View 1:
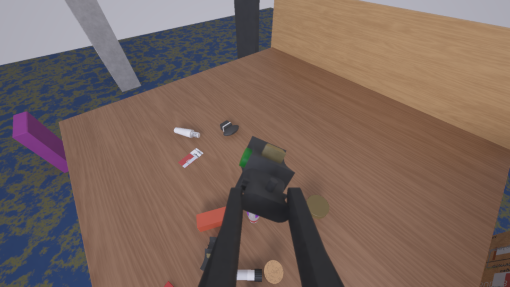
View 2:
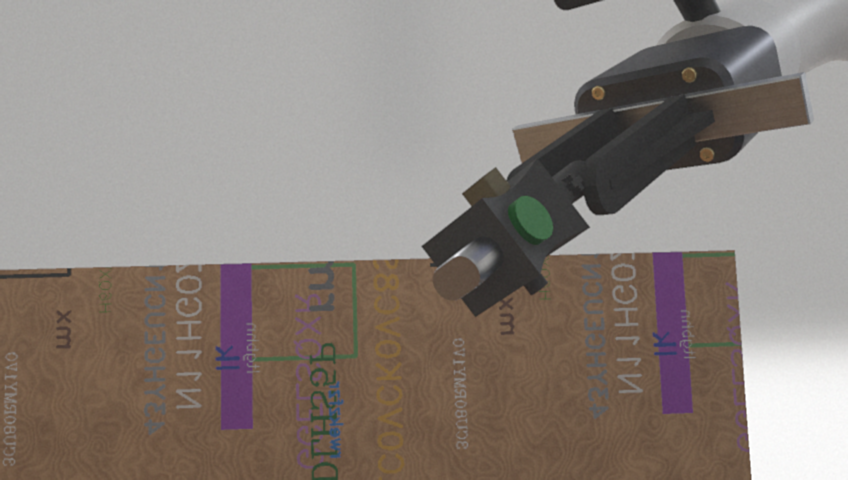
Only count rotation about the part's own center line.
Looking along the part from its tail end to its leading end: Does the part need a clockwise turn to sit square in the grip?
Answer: no

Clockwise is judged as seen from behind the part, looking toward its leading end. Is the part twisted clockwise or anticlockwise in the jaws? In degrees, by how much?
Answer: 25° clockwise

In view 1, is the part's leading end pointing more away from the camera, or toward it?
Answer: away

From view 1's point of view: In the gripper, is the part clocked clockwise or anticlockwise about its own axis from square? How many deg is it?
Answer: 25° clockwise

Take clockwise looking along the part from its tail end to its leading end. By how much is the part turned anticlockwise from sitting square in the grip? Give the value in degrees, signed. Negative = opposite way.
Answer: -25
